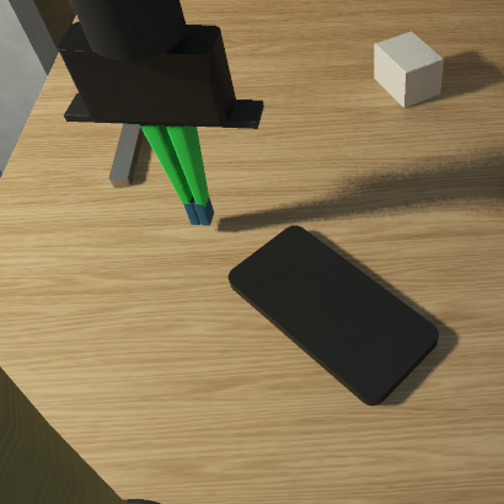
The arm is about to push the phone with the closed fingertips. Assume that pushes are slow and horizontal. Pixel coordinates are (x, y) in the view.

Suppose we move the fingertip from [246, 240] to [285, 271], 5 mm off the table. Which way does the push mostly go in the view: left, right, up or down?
right

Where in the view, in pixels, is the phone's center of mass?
[330, 306]

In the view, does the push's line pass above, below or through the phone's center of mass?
Through it

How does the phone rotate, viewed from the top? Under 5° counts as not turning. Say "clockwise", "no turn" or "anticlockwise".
no turn
